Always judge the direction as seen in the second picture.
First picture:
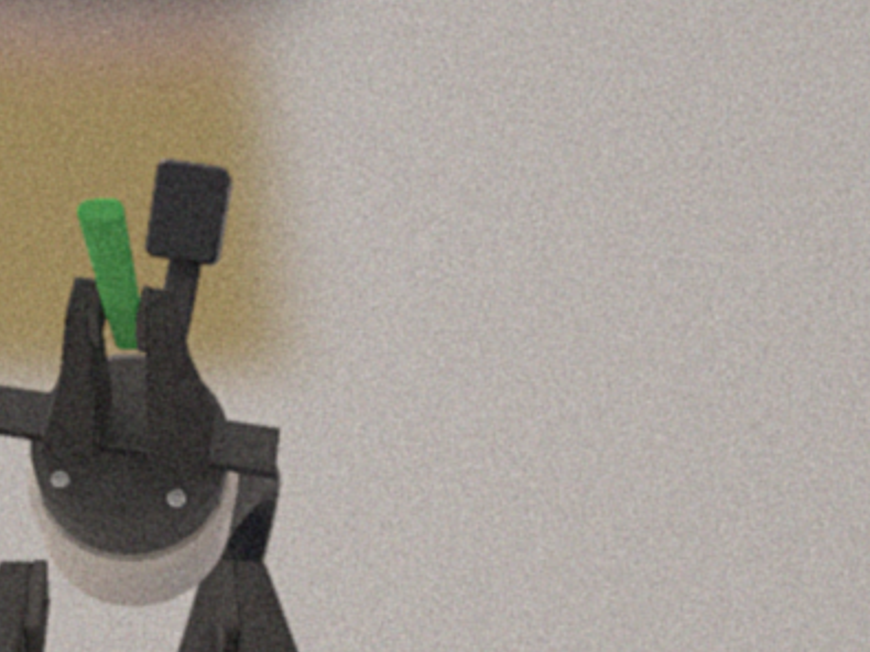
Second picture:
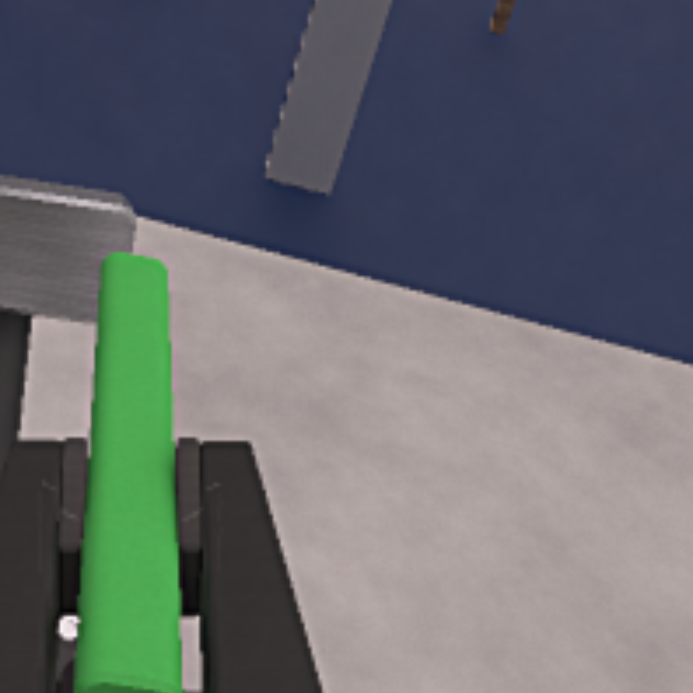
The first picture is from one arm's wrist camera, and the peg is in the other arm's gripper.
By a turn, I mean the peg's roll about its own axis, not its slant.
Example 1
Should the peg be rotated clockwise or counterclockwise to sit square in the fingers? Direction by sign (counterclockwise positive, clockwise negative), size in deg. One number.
11
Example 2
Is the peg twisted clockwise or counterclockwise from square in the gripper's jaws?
Clockwise
